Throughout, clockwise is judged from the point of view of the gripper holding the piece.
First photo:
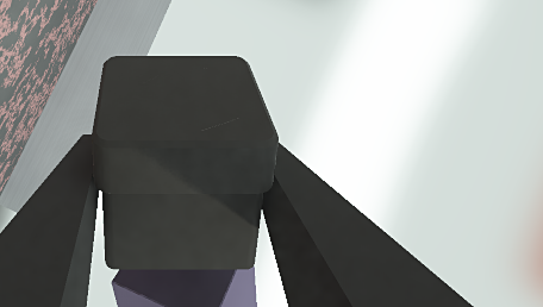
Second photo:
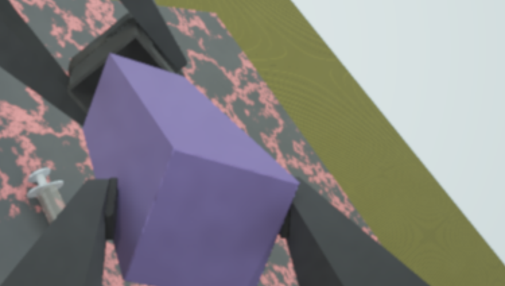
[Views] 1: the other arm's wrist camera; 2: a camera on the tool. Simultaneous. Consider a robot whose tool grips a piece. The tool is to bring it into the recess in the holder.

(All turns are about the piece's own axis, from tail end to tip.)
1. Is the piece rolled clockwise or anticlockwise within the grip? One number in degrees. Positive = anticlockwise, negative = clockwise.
-21.0

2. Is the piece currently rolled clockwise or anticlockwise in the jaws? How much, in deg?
clockwise, 21.0 degrees
